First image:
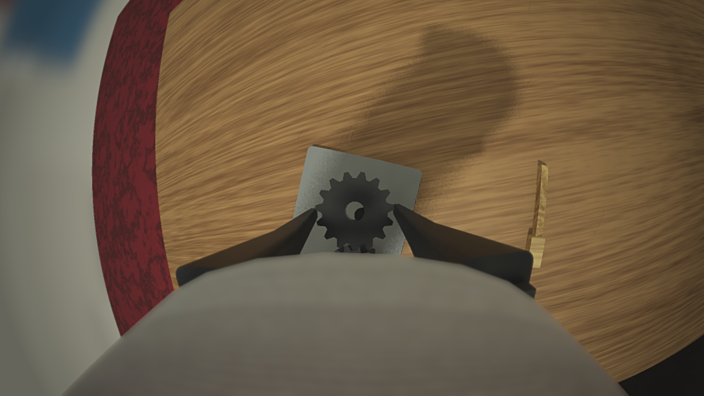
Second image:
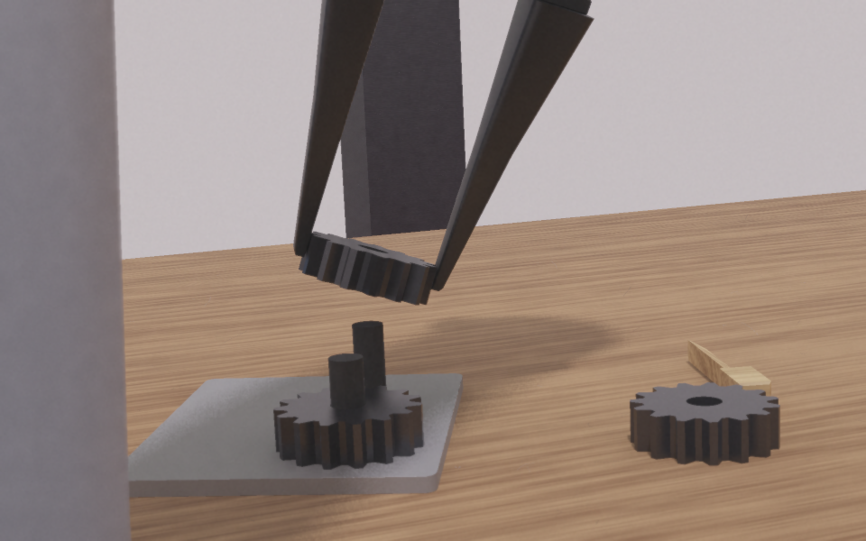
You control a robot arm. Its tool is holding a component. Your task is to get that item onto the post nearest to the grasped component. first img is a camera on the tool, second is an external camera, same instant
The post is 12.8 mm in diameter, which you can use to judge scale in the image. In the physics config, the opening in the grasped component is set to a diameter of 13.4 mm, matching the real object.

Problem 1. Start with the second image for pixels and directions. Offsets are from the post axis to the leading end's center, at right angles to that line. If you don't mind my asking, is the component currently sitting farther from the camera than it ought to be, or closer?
farther
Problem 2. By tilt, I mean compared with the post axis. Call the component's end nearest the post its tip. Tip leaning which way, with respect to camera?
Toward the camera.
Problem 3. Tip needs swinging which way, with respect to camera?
Away from the camera.
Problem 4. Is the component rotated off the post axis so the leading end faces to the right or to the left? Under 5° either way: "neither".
left
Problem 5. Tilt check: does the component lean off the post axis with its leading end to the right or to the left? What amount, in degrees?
18° left
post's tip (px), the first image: (361, 215)
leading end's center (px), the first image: (355, 210)
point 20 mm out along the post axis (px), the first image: (353, 218)
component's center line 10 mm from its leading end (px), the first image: (354, 211)
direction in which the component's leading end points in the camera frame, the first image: [0.04, -0.01, 1.00]
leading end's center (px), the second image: (363, 286)
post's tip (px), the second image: (367, 324)
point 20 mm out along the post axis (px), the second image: (364, 275)
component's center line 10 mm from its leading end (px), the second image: (369, 263)
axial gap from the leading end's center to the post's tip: 14.8 mm
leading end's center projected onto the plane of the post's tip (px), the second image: (364, 321)
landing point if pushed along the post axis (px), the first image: (361, 209)
